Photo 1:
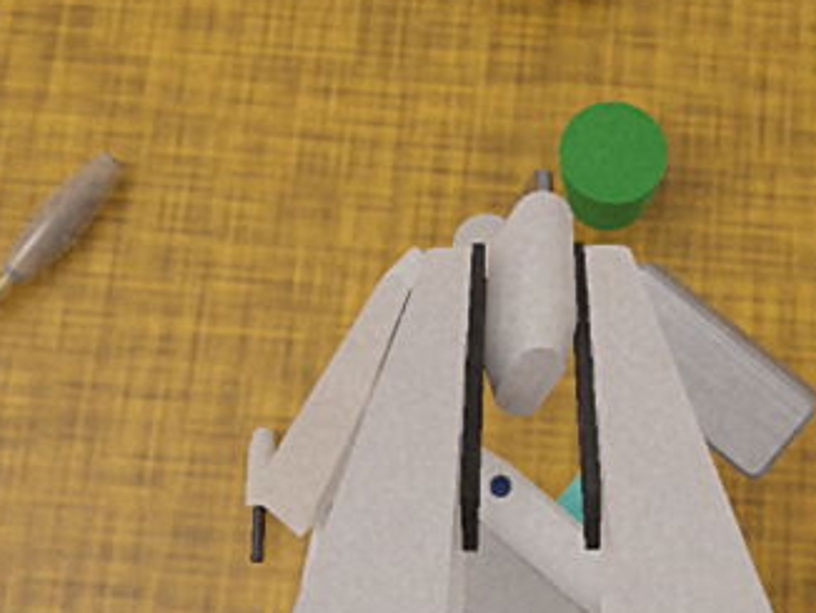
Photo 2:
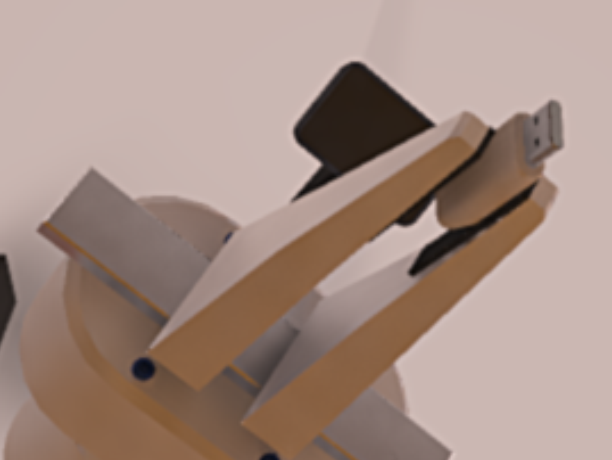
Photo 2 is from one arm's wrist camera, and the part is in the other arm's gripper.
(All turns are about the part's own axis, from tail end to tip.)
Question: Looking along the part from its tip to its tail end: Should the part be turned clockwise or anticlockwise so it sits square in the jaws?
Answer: clockwise
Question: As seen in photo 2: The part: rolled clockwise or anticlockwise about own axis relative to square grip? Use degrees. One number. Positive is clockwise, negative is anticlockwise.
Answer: -30
